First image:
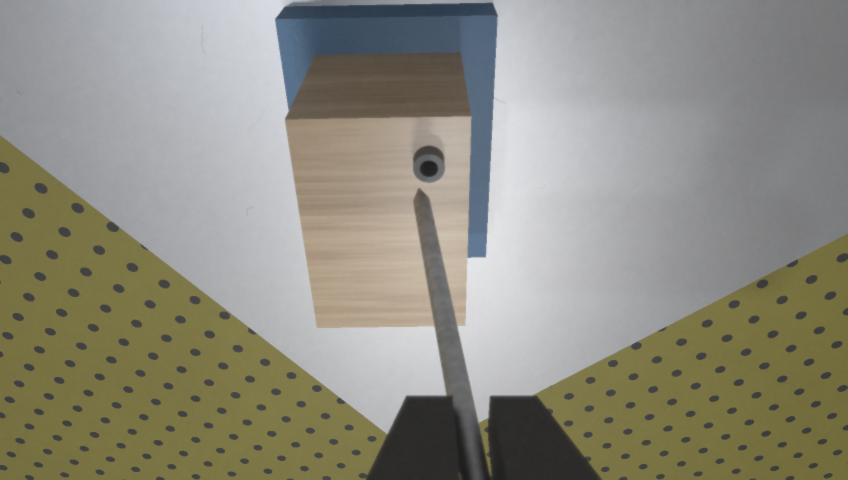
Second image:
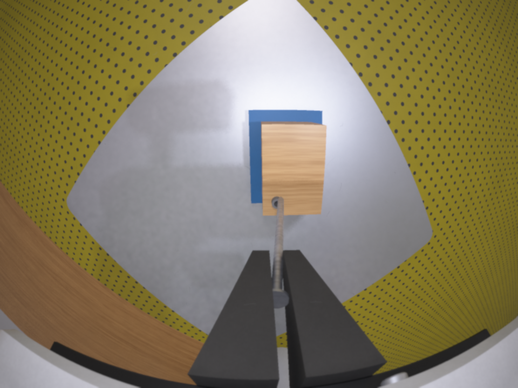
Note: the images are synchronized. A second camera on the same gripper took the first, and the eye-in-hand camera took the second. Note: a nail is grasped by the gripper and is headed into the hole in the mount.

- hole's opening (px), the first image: (428, 168)
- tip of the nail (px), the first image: (419, 189)
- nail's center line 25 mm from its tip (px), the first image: (432, 258)
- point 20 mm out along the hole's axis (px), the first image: (429, 221)
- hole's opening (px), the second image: (277, 203)
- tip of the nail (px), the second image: (280, 196)
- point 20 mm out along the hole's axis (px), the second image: (280, 218)
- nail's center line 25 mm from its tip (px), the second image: (280, 215)
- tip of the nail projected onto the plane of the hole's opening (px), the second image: (280, 196)
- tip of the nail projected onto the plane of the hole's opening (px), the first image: (419, 188)
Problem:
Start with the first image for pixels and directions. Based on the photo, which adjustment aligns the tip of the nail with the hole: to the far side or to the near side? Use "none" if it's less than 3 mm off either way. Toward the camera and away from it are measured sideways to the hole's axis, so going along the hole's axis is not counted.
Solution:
near side
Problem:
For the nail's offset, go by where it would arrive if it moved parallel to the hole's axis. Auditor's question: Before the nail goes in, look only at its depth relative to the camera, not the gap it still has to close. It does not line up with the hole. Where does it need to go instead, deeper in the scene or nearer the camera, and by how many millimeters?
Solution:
Nearer the camera, 4.6 mm
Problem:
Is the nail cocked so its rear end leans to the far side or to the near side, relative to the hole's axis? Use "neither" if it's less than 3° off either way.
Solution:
neither
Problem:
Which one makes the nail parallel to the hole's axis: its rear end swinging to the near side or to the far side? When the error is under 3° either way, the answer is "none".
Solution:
none
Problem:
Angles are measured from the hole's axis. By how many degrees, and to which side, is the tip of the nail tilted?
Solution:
6° to the left
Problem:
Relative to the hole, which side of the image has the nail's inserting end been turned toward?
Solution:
Left
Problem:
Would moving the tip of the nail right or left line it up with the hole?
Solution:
right
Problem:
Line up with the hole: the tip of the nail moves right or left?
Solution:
right
